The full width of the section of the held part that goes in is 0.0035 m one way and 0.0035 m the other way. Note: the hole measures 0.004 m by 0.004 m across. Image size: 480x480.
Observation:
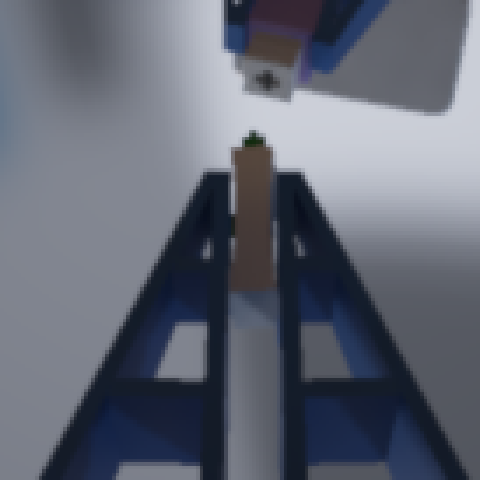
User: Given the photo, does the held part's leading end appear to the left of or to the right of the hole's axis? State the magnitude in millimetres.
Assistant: 1.4 mm right
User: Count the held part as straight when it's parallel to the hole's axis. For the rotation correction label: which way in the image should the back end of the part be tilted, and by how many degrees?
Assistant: Left, 15°
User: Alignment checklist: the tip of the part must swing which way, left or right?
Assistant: right
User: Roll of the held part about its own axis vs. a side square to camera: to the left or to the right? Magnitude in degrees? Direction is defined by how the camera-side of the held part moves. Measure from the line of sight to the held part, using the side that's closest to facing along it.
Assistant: Unclear from this view: somewhere between 43 degrees left and 6 degrees right. A closer look or another angle would help.
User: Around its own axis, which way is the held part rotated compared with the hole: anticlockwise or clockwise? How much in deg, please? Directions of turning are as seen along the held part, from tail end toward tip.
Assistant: Hard to tell from this view: probably between 3 degrees anticlockwise and 52 degrees anticlockwise. A closer look or another angle would help.
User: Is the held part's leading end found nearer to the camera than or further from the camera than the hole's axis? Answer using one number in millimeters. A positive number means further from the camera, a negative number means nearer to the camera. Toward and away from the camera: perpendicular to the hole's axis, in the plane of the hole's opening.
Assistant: 0.8
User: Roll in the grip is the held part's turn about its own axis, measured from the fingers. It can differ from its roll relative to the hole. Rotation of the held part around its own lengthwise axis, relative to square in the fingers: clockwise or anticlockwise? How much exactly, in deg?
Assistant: Can't tell exactly from this view: probably between 29 degrees clockwise and 20 degrees anticlockwise. I'd look again from closer, or from another side.
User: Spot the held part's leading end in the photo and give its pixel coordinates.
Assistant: [254, 138]
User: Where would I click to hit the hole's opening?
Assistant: [267, 80]
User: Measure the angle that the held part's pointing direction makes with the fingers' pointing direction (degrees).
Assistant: 0
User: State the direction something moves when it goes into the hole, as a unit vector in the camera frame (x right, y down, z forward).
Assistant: [0.27, -0.57, 0.77]
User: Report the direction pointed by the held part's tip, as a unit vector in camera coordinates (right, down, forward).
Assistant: [0.01, -0.59, 0.81]
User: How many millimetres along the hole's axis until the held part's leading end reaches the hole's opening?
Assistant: 11.6 mm
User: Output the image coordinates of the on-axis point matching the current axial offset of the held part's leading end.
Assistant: [247, 130]
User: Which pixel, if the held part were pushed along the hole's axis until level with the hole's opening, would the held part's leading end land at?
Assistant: [274, 87]
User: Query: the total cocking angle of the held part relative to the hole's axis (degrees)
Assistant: 15
